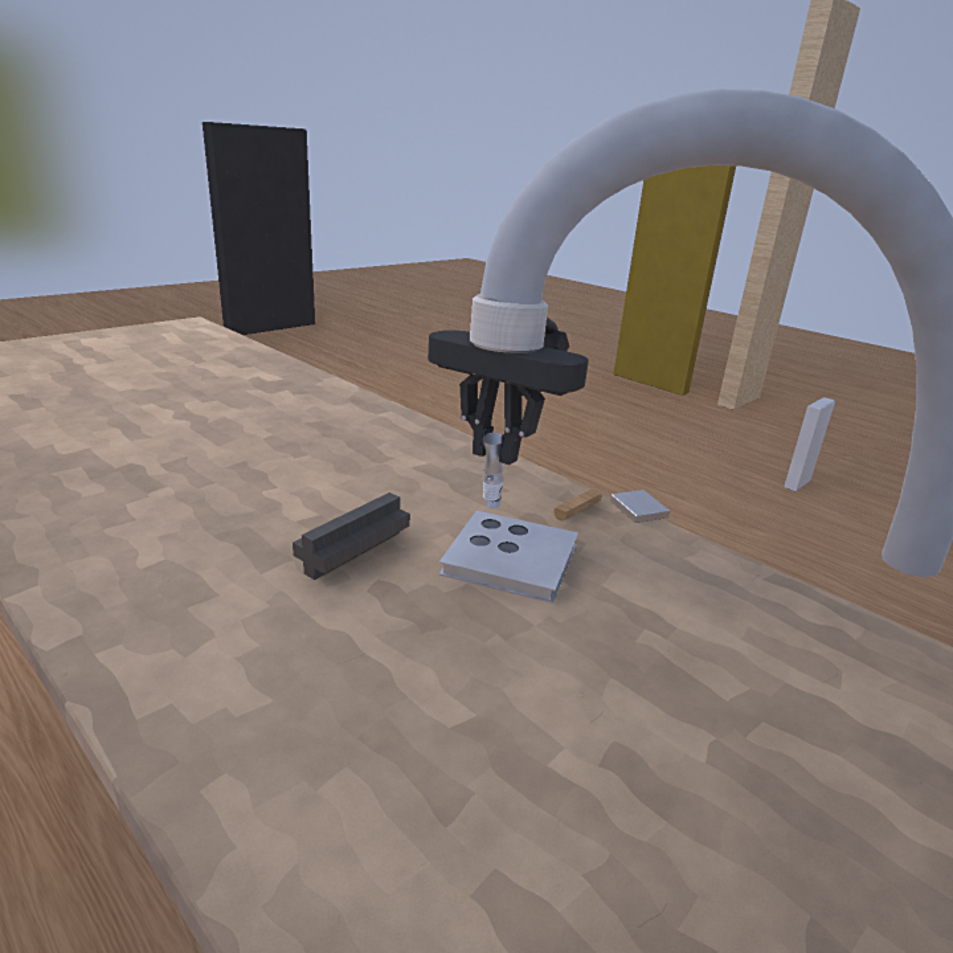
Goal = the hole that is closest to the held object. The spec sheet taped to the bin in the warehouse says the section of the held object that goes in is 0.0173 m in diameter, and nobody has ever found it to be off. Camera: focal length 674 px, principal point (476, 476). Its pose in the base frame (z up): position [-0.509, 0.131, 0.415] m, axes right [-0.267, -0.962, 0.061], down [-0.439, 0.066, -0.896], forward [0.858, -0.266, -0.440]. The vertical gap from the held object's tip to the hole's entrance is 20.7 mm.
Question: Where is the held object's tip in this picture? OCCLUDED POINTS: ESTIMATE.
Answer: (492, 503)
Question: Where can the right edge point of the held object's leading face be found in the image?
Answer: (500, 503)
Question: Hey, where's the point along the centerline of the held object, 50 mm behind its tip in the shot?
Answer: (493, 463)
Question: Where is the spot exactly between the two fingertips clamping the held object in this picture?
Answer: (494, 457)
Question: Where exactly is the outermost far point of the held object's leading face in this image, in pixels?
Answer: (493, 498)
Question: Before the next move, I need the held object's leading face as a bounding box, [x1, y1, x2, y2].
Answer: [484, 498, 500, 508]
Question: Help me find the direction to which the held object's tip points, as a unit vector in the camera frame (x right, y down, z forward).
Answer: [0.01, 0.80, 0.60]
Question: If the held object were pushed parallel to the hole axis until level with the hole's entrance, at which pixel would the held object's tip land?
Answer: (491, 521)
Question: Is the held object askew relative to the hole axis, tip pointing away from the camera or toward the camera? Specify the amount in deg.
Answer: away, 11 degrees
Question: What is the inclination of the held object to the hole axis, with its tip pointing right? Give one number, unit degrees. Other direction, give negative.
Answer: +3
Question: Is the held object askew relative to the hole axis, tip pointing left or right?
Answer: right
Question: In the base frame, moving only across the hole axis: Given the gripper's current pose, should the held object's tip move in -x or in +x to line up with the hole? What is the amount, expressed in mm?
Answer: Unclear from this view: somewhere between 12.0 mm -x and 1.0 mm -x. A closer look or another angle would help.
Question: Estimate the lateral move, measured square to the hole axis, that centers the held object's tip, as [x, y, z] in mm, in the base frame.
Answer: [-5.7, 2.1, 0.0]
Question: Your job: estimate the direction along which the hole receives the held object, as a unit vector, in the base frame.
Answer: [0.00, 0.00, -1.00]
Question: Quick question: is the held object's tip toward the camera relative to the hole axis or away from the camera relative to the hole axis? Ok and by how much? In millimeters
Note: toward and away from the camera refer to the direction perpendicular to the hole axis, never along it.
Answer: Hard to tell from this view: somewhere between 4.0 mm away and 16.0 mm away. I'd look again from closer, or from another side.
